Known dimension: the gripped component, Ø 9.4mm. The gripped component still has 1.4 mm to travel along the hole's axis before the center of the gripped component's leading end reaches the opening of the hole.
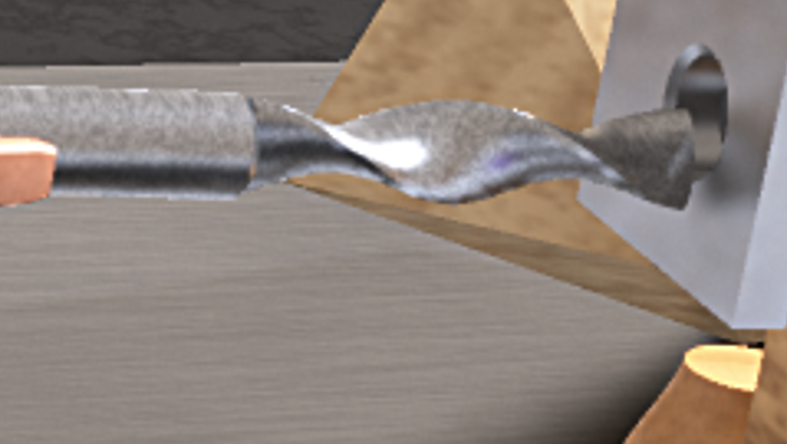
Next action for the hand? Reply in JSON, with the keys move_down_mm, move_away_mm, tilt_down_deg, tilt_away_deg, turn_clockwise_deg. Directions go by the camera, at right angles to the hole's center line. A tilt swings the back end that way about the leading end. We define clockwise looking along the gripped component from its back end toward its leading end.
{"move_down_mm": -4.2, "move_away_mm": 0.9, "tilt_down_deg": 0, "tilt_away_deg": 0, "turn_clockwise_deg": 0}
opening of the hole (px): (694, 113)
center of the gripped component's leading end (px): (683, 159)
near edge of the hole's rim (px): (723, 113)
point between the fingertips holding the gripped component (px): (30, 146)
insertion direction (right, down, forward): [0.95, -0.02, 0.31]
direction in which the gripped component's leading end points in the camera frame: [0.95, -0.01, 0.31]
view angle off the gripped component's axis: 62°
